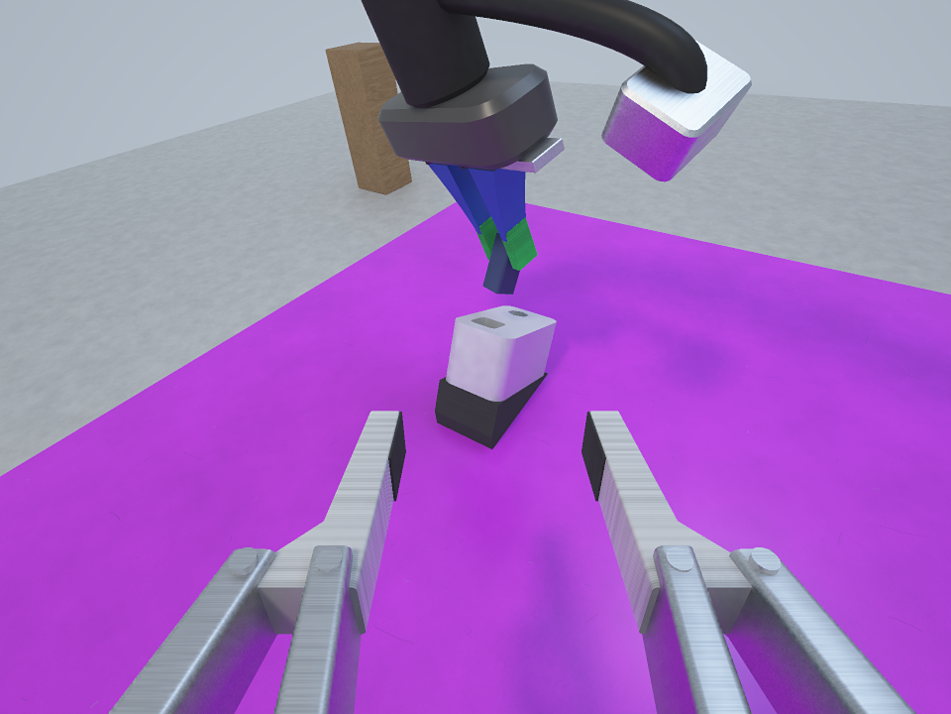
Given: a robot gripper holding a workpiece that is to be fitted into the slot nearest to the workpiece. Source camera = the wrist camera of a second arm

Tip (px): [497, 290]
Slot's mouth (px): [488, 322]
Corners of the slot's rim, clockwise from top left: [468, 320], [483, 316], [507, 324], [493, 329]
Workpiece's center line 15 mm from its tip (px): [503, 269]
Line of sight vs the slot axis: 74°
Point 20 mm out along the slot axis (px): [493, 295]
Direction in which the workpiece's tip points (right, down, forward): [-0.25, 0.90, 0.37]
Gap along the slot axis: 23.1 mm
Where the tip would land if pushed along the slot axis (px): [491, 321]

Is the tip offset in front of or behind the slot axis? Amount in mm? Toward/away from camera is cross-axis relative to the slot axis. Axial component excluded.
Can't tell exactly from this view: somewhere between 4.0 mm in front and 8.0 mm behind. I'd look again from closer, or from another side.

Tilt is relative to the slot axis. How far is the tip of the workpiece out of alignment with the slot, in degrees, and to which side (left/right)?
5 degrees, left

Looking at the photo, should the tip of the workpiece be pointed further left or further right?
It should be pointed further right.

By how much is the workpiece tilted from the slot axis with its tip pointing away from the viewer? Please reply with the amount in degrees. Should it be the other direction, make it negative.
2

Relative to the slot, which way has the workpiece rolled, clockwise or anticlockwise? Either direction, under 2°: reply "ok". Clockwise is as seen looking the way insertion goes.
Clockwise

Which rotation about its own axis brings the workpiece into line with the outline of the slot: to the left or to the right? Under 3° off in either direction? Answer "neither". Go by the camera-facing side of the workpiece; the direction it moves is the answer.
Right

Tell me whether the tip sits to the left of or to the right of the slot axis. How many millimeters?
2.3 mm right

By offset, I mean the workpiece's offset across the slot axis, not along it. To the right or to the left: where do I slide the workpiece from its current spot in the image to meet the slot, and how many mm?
To the left, 2.3 mm
